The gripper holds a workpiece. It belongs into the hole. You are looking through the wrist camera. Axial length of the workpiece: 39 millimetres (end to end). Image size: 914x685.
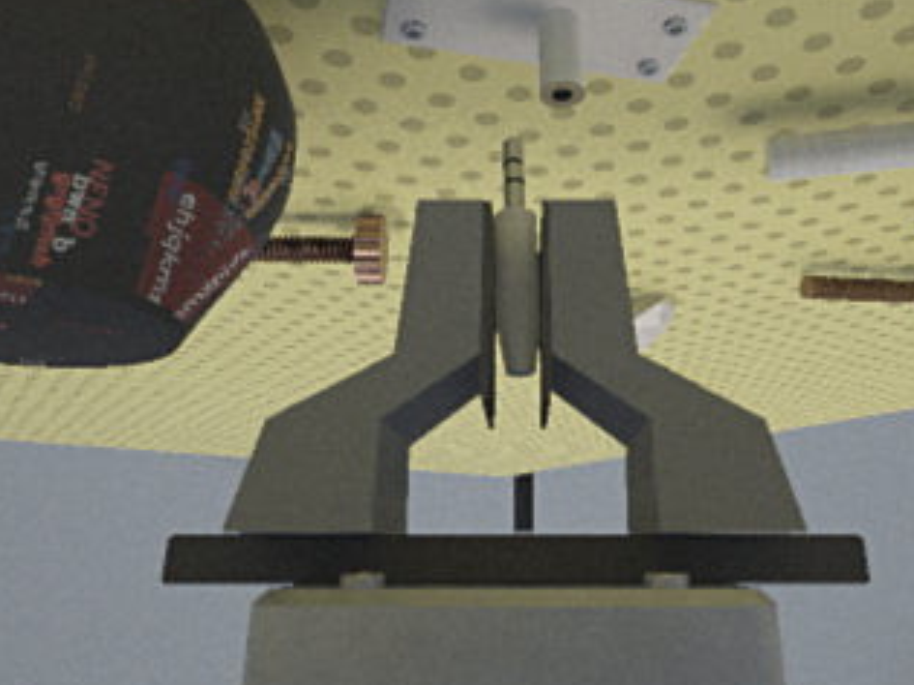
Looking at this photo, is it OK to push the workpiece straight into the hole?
No. Move the workpiece 8.4 mm to the right and 1.0 mm nearer to the camera. Then guide it straight in.
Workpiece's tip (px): (512, 140)
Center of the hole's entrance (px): (562, 94)
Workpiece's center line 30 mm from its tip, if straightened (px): (513, 314)
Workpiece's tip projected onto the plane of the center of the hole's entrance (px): (512, 99)
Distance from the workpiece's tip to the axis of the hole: 8.5 mm
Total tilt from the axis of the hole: 2°
